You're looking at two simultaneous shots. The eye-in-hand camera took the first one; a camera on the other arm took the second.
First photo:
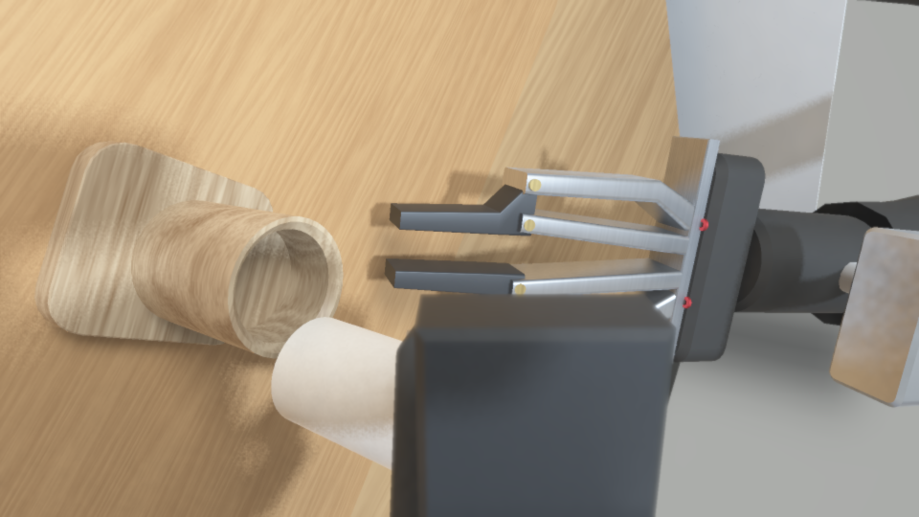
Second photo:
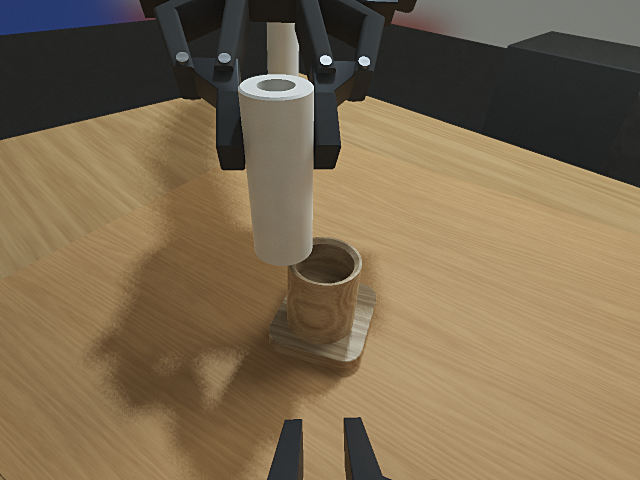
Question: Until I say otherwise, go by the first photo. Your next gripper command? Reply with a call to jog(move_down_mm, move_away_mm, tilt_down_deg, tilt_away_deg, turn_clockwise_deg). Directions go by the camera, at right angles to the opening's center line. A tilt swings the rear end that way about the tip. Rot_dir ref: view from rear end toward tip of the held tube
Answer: jog(-16.6, -9.1, -2, -1, 0)
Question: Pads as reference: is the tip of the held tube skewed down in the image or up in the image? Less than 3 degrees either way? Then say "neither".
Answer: neither
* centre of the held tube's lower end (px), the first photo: (314,369)
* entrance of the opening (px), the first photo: (291,287)
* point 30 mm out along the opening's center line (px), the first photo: (386,313)
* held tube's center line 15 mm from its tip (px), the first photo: (361,387)
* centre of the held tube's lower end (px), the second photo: (283,246)
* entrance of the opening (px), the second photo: (324,259)
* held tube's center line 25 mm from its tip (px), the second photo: (281,199)
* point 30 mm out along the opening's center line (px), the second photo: (329,204)
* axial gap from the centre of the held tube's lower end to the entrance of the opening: 7.4 mm
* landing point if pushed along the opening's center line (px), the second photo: (283,259)
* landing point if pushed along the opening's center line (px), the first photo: (293,361)
